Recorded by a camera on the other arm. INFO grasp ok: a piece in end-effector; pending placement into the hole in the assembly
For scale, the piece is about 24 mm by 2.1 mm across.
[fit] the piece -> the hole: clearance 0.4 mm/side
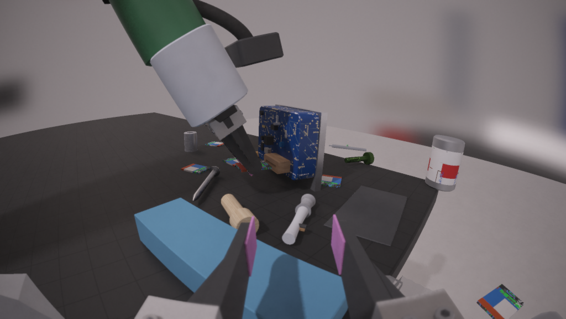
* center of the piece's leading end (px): [267, 164]
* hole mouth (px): [270, 163]
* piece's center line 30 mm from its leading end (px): [239, 167]
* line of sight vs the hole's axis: 65°
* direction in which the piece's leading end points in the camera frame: [0.90, -0.09, 0.43]
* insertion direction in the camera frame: [0.88, -0.10, 0.47]
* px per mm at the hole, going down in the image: 1.0
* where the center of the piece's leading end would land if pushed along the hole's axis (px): [270, 163]
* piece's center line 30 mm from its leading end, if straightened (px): [240, 167]
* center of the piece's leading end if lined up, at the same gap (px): [267, 163]
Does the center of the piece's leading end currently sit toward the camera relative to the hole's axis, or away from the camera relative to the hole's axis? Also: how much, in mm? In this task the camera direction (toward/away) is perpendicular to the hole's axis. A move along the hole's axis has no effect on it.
Unclear from this view: somewhere between 4.0 mm toward and 7.0 mm away. A closer look or another angle would help.
